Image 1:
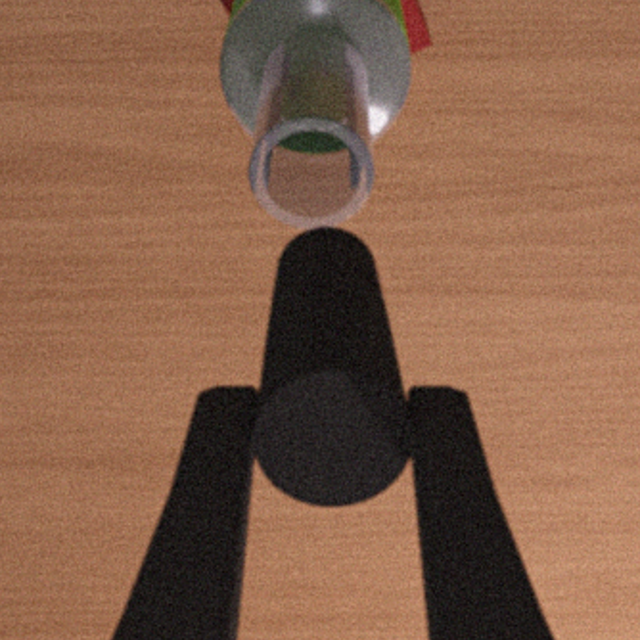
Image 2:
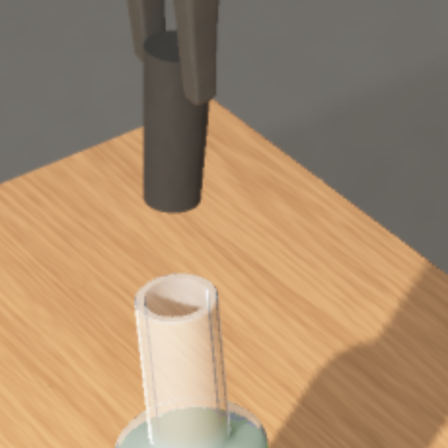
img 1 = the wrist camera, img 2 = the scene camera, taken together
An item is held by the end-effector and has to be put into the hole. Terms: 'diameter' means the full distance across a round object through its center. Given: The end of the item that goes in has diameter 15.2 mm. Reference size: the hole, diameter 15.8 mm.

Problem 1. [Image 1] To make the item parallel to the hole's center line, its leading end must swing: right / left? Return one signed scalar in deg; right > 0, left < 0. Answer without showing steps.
1
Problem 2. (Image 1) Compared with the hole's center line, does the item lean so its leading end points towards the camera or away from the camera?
Away
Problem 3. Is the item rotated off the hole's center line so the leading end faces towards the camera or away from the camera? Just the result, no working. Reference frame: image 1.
Away
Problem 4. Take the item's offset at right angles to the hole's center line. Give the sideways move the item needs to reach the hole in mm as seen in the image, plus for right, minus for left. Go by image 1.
-3 mm
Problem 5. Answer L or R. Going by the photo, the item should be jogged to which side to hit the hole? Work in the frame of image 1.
L
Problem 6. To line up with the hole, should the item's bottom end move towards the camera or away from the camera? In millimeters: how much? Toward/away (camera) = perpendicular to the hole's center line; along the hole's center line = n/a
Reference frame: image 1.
0 mm
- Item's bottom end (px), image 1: [326, 272]
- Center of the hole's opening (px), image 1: [311, 175]
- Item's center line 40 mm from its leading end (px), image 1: [333, 438]
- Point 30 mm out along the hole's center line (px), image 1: [307, 272]
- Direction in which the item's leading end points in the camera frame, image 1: [-0.02, -0.37, 0.93]
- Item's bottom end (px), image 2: [172, 198]
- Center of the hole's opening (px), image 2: [176, 297]
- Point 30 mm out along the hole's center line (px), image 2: [166, 194]
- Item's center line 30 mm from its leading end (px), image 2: [176, 86]
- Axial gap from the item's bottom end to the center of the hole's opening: 30 mm
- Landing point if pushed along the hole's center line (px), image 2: [182, 302]
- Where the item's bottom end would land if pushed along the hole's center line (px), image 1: [327, 174]
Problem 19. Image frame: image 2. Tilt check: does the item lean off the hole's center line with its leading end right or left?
Left
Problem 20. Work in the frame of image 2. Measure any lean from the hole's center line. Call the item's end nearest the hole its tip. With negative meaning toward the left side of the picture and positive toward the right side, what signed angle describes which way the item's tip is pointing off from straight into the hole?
-7°
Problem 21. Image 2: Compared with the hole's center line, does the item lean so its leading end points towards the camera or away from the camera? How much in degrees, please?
Towards, 2°
